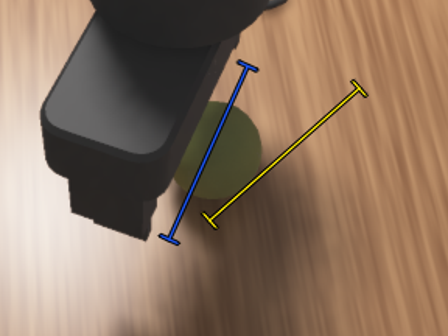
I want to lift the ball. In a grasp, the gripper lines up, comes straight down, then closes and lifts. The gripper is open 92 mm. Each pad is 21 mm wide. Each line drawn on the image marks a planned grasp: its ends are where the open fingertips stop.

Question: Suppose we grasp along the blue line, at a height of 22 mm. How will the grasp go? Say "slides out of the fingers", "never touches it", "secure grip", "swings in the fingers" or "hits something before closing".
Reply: secure grip
